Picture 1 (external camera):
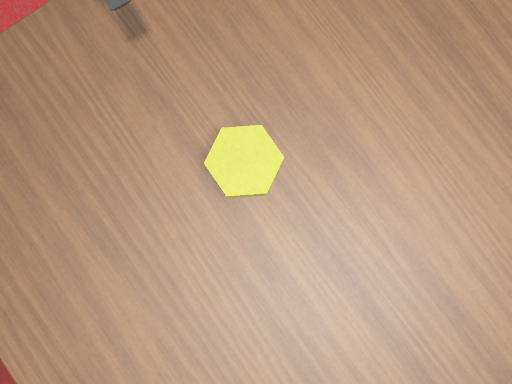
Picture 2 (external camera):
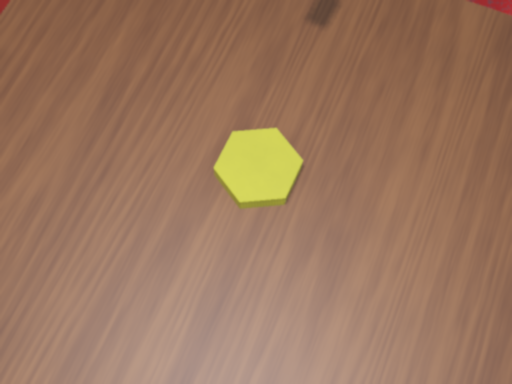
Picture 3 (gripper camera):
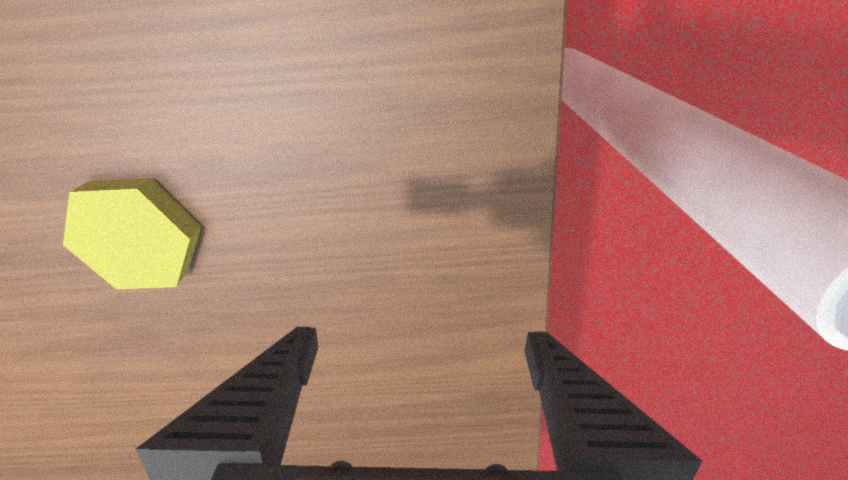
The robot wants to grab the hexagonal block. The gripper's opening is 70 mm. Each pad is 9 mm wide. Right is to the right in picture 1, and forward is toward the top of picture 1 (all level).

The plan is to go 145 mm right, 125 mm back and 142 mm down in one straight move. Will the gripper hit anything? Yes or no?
Yes
